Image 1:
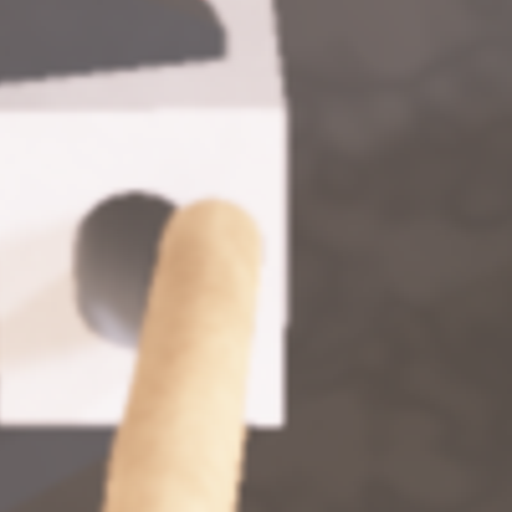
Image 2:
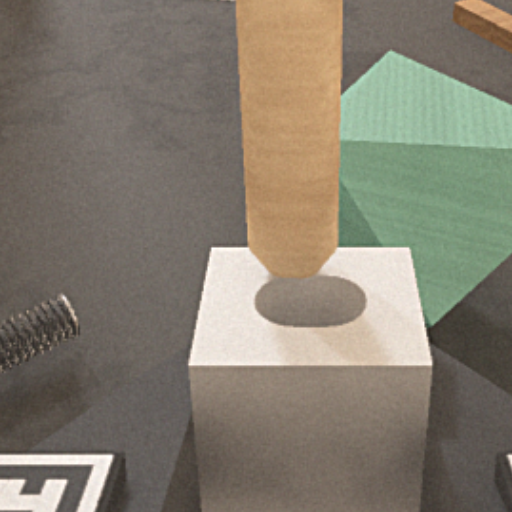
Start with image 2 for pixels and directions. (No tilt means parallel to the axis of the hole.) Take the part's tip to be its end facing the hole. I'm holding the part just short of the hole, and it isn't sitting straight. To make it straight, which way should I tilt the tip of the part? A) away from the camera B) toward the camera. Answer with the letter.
B

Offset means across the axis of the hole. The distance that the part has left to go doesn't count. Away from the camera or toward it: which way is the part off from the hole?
away

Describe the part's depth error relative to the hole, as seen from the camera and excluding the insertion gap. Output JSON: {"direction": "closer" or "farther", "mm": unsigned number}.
{"direction": "farther", "mm": 6.6}

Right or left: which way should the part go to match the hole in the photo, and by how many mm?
Right, 2.3 mm

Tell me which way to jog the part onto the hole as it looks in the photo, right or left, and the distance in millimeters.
Right, 2.3 millimeters

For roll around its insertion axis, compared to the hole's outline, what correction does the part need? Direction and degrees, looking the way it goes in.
Counterclockwise 5°
